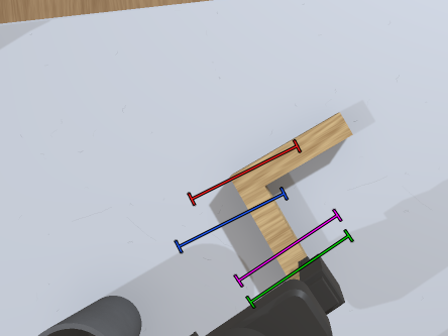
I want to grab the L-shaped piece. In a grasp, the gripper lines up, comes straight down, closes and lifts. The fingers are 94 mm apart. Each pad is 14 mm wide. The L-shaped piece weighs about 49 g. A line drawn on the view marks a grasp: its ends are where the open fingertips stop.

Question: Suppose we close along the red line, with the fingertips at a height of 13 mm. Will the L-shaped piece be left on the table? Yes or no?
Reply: Yes
